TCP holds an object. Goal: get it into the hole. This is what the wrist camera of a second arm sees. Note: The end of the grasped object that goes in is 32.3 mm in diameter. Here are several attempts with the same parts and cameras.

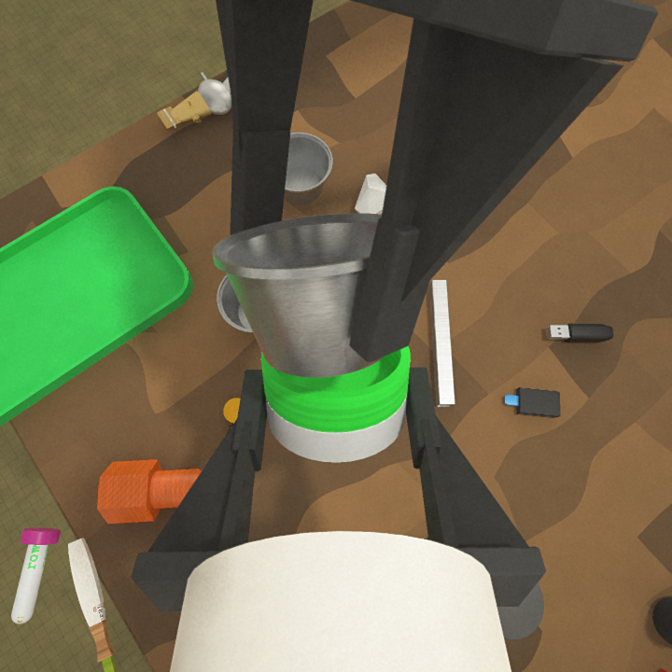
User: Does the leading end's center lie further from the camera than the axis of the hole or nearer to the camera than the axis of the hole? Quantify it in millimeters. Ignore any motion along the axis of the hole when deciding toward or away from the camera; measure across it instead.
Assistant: 18 mm nearer
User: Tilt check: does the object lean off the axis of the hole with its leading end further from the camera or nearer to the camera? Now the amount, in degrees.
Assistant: 6° nearer
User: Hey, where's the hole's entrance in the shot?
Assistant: (335, 351)
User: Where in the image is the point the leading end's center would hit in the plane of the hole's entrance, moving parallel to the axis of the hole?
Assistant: (328, 388)

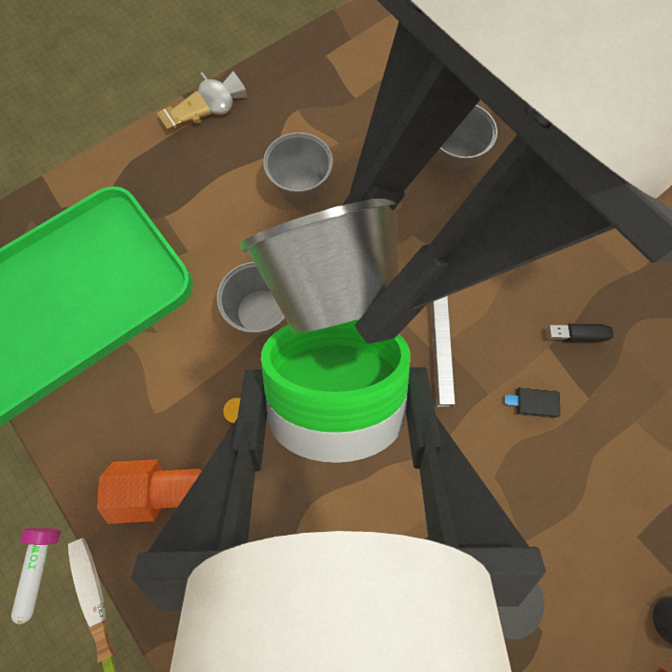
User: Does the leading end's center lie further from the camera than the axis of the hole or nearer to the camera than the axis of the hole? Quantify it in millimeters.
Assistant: 2 mm further
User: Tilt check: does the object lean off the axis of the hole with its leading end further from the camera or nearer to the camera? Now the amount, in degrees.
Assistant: 25° nearer
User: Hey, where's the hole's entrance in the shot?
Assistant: (335, 351)
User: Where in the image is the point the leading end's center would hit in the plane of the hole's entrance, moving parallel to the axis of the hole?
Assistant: (346, 347)

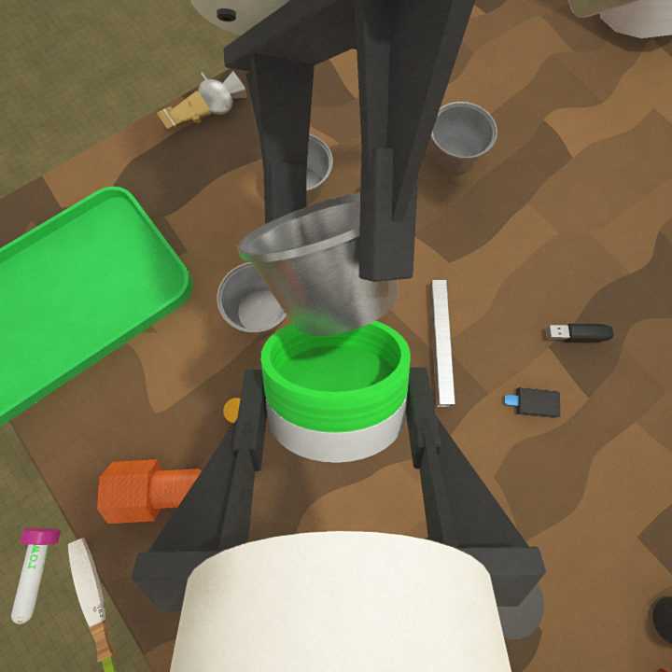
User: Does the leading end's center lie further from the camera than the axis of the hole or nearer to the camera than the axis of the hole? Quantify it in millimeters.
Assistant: 7 mm further
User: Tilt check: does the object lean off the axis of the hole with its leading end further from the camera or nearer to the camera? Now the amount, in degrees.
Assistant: 5° nearer
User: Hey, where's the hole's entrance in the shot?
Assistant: (335, 351)
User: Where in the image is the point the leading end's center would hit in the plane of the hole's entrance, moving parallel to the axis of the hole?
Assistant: (345, 338)
